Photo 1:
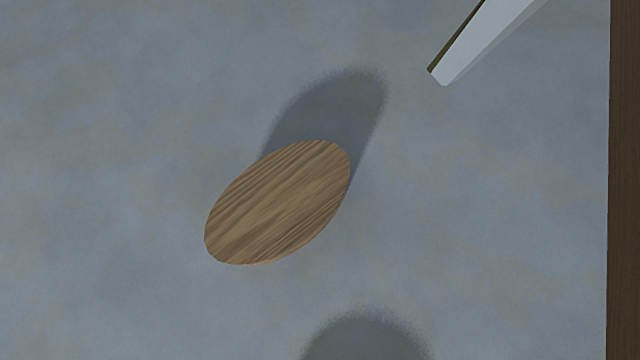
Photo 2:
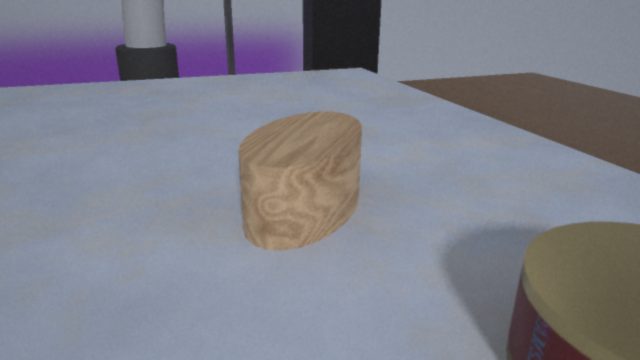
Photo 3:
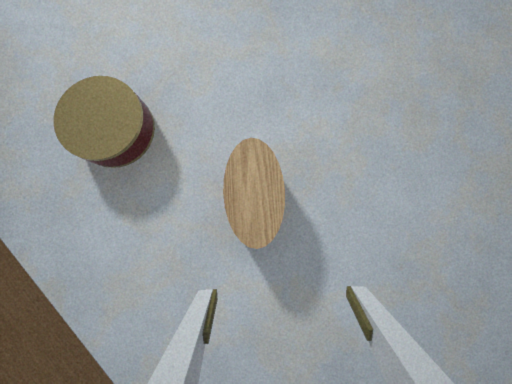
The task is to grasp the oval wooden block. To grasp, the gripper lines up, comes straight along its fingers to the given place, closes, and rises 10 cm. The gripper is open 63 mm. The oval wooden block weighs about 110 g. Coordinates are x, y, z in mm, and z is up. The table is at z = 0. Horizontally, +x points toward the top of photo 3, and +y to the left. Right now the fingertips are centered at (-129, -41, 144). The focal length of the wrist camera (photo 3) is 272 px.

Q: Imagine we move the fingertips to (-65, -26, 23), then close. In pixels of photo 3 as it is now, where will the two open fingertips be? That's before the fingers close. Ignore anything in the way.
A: (222, 195) and (287, 193)

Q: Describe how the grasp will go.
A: It's held firmly, and lifts cleanly.

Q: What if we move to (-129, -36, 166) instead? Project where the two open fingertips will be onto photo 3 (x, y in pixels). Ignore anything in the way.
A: (195, 306) and (349, 303)

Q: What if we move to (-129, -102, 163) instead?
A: (354, 304) and (506, 301)

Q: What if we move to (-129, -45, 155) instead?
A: (221, 299) and (362, 296)

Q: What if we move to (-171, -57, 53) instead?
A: (253, 320) and (332, 319)
